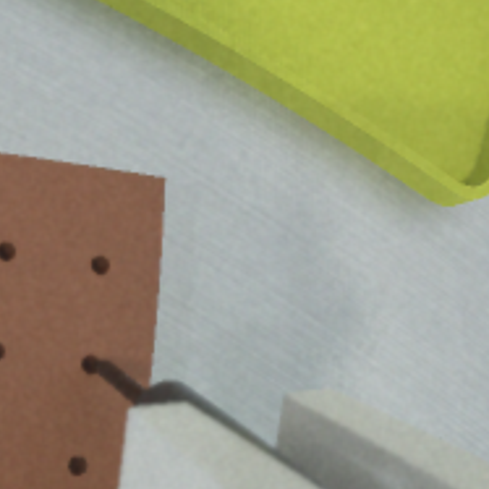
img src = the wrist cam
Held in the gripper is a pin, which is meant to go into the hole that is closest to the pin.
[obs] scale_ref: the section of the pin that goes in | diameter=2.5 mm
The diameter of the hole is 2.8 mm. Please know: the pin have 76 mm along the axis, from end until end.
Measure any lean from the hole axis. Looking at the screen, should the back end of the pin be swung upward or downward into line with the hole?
upward
